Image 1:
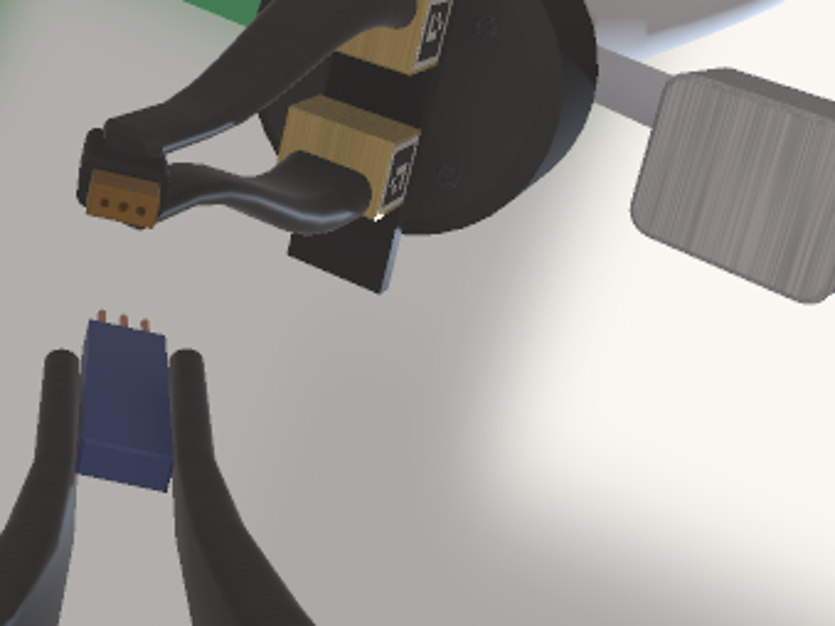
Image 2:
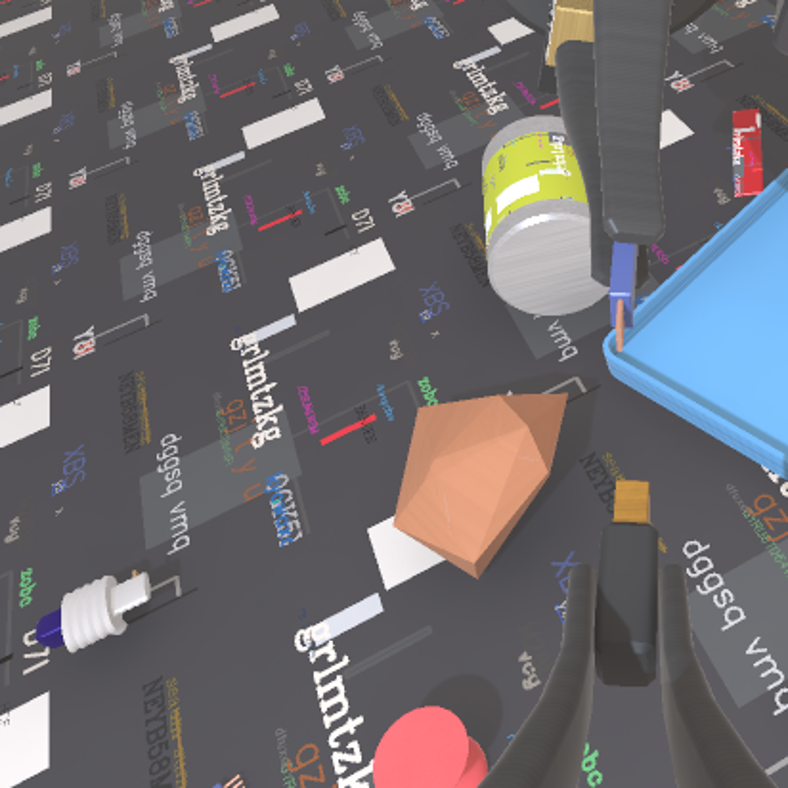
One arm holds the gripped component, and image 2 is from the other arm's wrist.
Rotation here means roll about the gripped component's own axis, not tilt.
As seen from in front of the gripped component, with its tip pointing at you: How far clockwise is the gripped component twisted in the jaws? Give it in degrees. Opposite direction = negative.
-13
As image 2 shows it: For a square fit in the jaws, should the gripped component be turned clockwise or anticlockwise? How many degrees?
13° clockwise
